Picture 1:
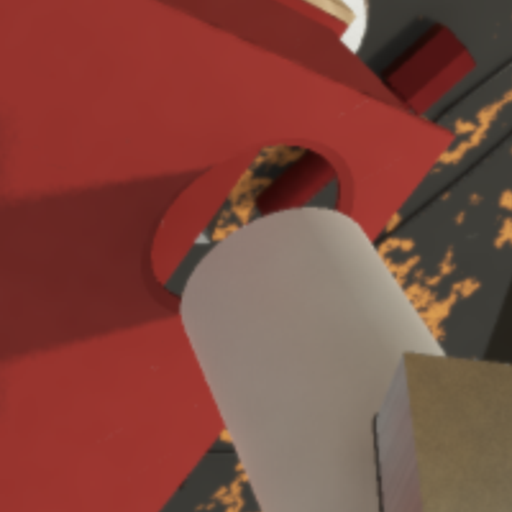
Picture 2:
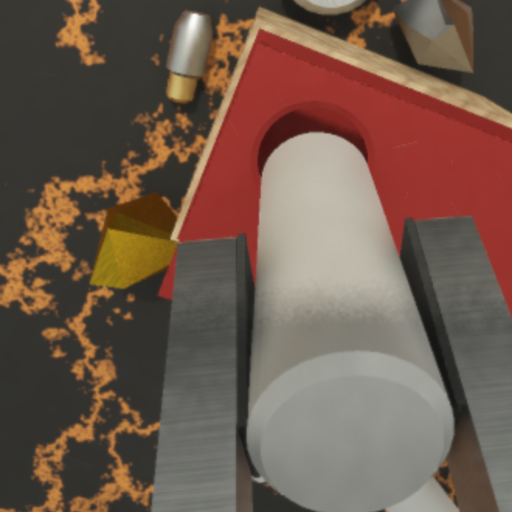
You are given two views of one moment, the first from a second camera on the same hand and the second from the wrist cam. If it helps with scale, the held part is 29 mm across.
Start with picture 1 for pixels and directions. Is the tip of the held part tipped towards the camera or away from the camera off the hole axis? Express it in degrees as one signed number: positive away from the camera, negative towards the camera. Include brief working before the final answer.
If it were straight, the held part would be seen about 54° from end-on
It's seen about 50° from end-on
Its rear end leans 54 - 50 = 4° towards the camera, so its tip points away from the camera
Answer: 4

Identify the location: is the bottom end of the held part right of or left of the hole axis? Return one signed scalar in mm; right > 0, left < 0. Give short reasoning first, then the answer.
Tip at [273, 276], hole at [253, 233]
Gap along the axis ≈ 9.7 mm
Pushed straight in, it lands at [245, 233]
Its miss has a component of 7.4 px left
Scale that way ≈ 6.62 px/mm
Offset = 7.4 / 6.62 = 1.1 mm
Answer: -1.1

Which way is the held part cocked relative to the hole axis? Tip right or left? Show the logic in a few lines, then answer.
Tip at [273, 276]
30 mm back along its center line: [361, 438]
If it were straight, that would be at [380, 435]
The difference has a component of 17.6 px left
At about 8.04 px/mm, that's 17.6 / 8.04 = 2.2 mm
Its rear end leans asin(2.2 / 30) = 4° that way, so its tip points right
Answer: Right
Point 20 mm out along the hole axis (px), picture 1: [316, 325]
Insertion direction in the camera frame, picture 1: [-0.52, -0.63, 0.58]
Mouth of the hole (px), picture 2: [313, 161]
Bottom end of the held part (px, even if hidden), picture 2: [315, 179]
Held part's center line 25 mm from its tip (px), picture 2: [322, 231]
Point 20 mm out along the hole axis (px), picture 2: [319, 189]
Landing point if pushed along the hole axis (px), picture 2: [312, 166]
